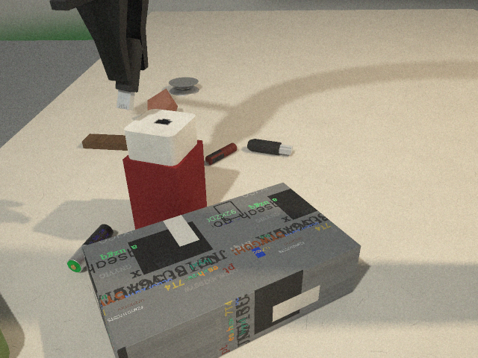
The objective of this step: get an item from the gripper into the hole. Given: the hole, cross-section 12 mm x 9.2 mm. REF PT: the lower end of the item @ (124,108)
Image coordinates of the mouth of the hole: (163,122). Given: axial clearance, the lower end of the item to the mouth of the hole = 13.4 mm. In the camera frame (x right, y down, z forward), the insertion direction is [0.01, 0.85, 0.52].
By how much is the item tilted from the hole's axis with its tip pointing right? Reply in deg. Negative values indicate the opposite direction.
-14

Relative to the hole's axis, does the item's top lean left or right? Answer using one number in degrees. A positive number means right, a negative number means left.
14

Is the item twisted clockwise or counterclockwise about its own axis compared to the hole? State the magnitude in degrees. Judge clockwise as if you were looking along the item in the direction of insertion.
Unclear from this view: probably between 27° clockwise and 6° counterclockwise. I'd look again from closer, or from another side.
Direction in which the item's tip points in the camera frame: [-0.16, 0.96, 0.23]

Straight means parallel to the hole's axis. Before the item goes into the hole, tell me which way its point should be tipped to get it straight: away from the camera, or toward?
Away

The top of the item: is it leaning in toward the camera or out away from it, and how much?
Out away from the camera, 15 degrees
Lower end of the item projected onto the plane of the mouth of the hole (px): (127,123)
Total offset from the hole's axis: 30 mm
